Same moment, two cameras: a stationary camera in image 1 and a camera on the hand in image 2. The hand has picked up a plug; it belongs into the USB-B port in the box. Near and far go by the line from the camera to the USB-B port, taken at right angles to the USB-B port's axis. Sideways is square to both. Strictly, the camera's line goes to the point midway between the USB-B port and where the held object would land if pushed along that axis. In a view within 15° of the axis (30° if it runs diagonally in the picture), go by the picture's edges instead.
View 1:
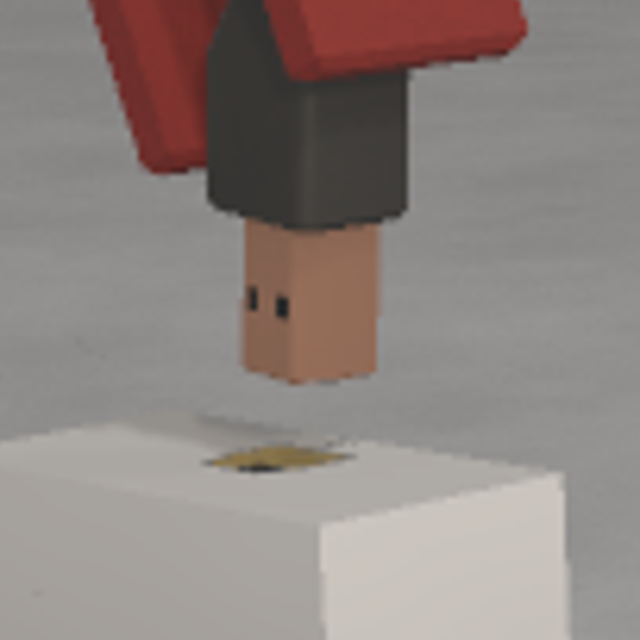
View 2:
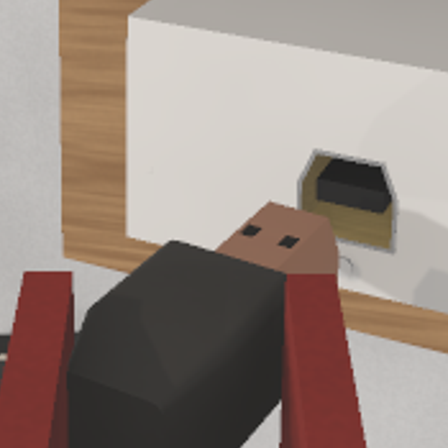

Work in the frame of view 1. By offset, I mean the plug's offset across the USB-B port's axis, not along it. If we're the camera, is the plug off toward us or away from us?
toward us
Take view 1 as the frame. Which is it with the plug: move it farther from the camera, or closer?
Move it farther from the camera, 0.6 mm.
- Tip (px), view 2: (298,245)
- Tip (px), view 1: (304,370)
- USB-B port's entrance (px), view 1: (274,459)
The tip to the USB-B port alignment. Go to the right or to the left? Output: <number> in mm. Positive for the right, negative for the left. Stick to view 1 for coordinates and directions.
-2.7
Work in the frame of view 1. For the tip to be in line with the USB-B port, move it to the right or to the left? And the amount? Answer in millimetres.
2.7 mm left
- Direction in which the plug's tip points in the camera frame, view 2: [0.50, -0.27, 0.83]
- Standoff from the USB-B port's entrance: 6.7 mm
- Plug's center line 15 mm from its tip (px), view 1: (306,172)
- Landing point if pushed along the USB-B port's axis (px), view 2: (323,211)
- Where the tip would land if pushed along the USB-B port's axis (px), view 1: (309,459)
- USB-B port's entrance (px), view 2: (346,200)
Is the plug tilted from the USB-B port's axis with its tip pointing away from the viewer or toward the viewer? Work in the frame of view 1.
Away
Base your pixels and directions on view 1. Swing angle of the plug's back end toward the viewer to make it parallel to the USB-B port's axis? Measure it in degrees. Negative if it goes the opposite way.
-5
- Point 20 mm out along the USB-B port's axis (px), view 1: (258,194)
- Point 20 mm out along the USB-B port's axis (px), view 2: (266,310)
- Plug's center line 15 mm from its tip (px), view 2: (214,328)
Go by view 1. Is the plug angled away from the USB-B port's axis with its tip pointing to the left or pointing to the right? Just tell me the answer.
Left
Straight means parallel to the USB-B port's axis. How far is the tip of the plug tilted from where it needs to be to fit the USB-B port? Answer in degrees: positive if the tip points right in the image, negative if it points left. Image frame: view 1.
-4°
